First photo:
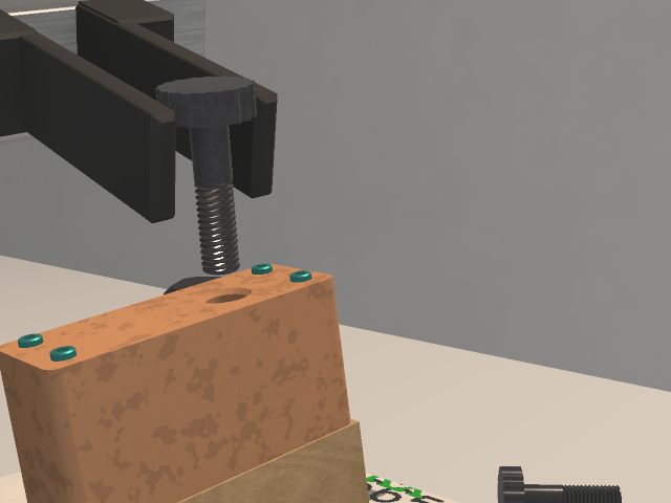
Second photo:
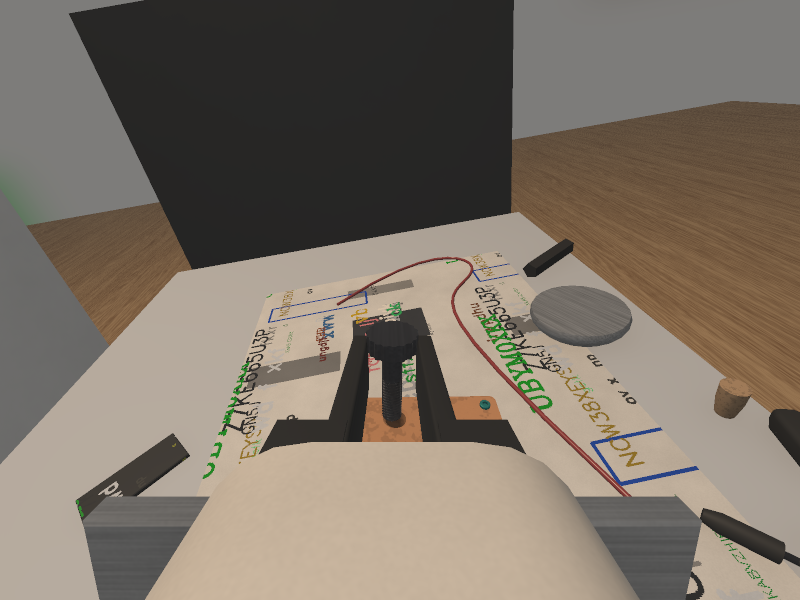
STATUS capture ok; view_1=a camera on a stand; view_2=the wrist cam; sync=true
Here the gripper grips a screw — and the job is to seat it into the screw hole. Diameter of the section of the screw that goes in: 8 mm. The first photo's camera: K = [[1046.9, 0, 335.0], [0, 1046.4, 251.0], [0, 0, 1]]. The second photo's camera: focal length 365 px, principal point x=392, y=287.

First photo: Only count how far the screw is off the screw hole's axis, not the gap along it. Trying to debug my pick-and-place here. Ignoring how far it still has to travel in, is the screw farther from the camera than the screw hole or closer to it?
Farther
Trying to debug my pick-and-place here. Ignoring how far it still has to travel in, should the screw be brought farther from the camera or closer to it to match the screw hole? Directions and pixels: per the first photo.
Closer
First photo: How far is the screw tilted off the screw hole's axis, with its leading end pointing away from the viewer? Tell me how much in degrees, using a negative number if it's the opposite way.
6
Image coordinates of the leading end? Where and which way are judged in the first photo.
x=221, y=268
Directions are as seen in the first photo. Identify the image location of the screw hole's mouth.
x=225, y=295
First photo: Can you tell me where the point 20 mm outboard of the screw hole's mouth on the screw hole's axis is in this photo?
x=210, y=199
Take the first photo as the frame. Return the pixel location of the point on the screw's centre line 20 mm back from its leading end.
x=213, y=174
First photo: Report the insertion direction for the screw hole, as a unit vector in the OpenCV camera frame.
[0.12, 0.97, 0.23]
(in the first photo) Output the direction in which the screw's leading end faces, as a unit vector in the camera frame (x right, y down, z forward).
[0.04, 0.95, 0.32]
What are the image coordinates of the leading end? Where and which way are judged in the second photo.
x=391, y=414
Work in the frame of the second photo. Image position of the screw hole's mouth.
x=395, y=417
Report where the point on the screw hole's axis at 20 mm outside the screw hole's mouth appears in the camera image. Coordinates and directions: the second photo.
x=396, y=382
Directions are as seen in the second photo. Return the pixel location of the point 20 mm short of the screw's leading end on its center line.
x=392, y=374
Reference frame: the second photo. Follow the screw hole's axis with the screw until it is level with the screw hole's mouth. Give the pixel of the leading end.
x=391, y=422
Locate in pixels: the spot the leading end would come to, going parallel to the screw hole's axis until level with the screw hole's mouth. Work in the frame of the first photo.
x=224, y=291
